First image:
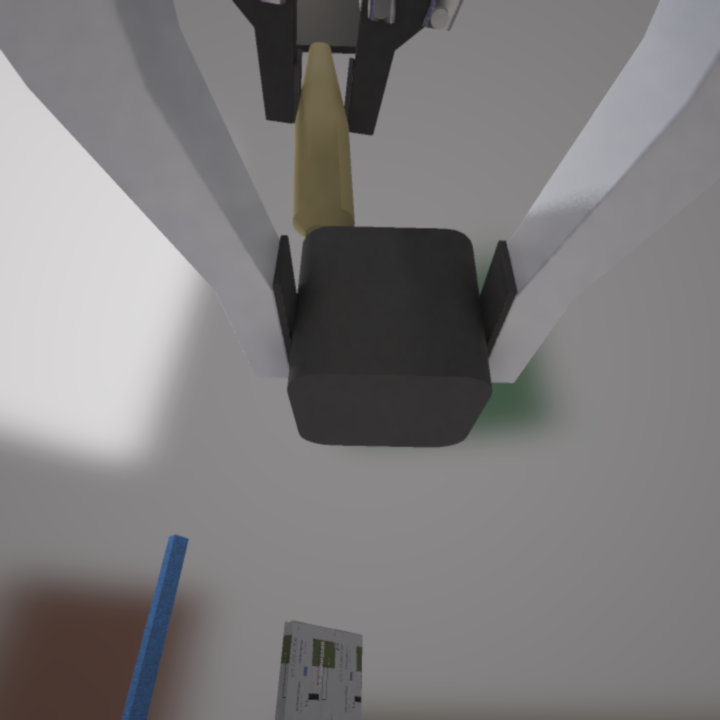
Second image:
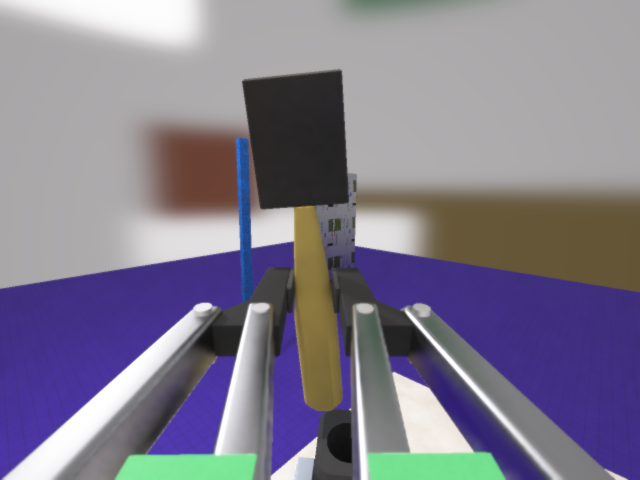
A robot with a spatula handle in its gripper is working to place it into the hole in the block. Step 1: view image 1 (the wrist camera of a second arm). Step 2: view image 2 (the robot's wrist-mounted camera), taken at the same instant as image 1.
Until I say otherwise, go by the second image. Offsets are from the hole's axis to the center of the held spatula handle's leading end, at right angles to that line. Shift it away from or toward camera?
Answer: Toward
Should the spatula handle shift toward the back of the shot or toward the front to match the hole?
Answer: Toward the front
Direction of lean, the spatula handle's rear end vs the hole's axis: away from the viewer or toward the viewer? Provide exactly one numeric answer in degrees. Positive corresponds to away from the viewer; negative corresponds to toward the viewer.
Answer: -1
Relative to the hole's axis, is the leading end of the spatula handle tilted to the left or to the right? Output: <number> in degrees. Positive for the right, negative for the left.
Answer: 4
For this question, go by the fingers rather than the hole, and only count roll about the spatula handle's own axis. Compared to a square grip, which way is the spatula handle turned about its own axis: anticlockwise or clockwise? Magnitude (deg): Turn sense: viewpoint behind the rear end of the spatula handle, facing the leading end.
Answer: 4° clockwise
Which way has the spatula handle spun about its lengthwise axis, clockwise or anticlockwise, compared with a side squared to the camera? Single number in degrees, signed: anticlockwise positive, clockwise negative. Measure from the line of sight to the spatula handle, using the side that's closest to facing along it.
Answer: -7
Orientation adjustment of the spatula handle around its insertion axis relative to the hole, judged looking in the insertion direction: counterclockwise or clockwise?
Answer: clockwise
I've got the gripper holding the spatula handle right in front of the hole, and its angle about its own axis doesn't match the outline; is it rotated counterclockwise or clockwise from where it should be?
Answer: It's rotated 2° counterclockwise from where it should be.
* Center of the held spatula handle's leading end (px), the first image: (324, 234)
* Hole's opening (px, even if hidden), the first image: (376, 272)
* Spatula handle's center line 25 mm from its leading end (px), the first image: (322, 168)
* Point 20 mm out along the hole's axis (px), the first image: (376, 211)
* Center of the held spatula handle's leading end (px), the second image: (324, 404)
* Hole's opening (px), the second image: (354, 442)
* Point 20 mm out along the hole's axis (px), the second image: (356, 404)
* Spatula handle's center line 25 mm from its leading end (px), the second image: (319, 355)
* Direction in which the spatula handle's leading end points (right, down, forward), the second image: [0.08, 0.95, 0.30]
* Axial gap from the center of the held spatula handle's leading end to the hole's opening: 15.0 mm
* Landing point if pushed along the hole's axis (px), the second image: (324, 432)
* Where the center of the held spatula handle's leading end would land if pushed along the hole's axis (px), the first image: (320, 280)
